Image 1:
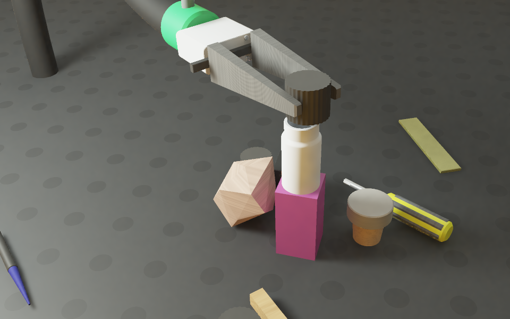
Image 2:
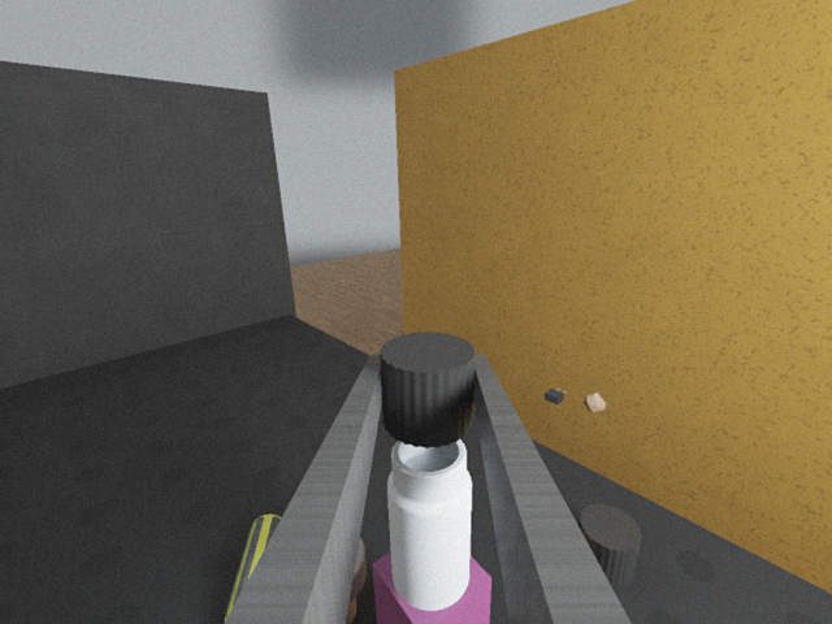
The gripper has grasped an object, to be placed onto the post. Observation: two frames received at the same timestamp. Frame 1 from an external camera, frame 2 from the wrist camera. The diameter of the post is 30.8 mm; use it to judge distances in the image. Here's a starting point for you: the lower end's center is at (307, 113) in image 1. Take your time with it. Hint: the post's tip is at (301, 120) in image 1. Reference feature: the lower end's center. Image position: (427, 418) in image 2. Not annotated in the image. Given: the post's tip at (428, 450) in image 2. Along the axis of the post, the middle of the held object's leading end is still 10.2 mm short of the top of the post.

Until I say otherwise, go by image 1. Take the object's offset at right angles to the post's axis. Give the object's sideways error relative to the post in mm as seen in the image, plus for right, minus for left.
+5.0 mm
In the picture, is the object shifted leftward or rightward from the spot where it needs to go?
It's shifted rightward.
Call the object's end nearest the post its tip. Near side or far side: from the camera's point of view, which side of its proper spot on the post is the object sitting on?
Near side
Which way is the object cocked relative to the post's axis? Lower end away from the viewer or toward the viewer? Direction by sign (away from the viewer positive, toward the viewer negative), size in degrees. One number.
0
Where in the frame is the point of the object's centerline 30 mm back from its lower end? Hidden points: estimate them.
(307, 82)
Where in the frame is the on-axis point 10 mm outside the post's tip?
(301, 110)
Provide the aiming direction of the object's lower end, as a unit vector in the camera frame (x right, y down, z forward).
[0.05, 0.81, 0.58]
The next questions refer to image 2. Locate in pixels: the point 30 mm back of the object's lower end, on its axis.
(427, 354)
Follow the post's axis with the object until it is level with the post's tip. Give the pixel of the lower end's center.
(428, 438)
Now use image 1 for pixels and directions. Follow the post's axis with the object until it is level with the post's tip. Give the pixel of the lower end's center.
(307, 124)
